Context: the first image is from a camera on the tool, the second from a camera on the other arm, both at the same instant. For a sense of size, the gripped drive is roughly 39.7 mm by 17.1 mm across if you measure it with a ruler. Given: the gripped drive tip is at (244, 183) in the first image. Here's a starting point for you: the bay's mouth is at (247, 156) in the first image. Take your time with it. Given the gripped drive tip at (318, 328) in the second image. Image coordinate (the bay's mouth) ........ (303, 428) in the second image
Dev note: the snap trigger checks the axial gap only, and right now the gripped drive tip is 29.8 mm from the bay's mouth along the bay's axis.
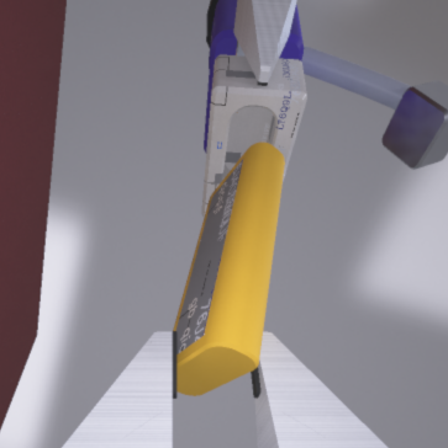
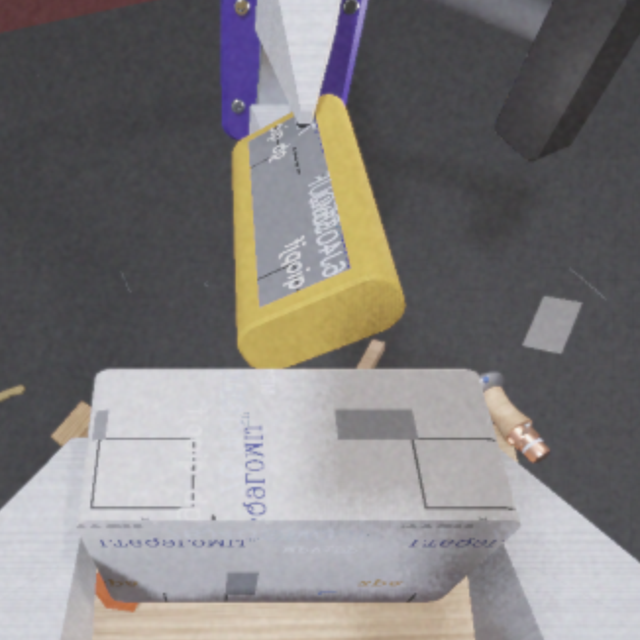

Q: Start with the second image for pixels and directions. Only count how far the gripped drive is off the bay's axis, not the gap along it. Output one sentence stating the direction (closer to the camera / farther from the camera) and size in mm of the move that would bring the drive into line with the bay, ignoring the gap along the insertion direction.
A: Move it 3.4 mm closer to the camera.

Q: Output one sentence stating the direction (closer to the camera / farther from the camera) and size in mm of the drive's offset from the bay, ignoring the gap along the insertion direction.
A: The drive is 3.4 mm farther from the camera.

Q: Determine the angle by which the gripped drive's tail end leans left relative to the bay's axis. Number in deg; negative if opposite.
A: 1

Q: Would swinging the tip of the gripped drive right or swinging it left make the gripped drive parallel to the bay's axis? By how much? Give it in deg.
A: 1° left

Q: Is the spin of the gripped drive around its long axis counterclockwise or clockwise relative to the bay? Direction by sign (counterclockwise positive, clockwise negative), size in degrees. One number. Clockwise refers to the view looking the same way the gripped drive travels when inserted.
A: -28

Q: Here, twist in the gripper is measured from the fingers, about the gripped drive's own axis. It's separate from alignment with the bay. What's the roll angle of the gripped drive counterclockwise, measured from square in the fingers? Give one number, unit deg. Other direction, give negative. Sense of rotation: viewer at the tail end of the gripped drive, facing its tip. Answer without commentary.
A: -29

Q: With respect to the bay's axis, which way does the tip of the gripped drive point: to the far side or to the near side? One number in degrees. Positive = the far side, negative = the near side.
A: -7

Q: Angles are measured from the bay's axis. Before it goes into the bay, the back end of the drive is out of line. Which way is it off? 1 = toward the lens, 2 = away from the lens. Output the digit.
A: 2

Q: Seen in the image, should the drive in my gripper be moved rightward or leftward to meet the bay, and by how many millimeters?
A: Leftward, 5.6 mm

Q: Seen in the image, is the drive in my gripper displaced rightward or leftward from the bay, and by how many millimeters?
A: Rightward, 5.6 mm
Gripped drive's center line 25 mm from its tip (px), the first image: (236, 221)
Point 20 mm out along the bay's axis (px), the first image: (247, 182)
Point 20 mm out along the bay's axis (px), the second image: (296, 354)
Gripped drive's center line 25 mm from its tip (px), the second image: (309, 266)
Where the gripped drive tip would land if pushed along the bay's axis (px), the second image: (331, 434)
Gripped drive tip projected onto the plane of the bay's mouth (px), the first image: (245, 143)

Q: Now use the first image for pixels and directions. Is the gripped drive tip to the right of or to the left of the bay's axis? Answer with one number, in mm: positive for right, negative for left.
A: -1.2
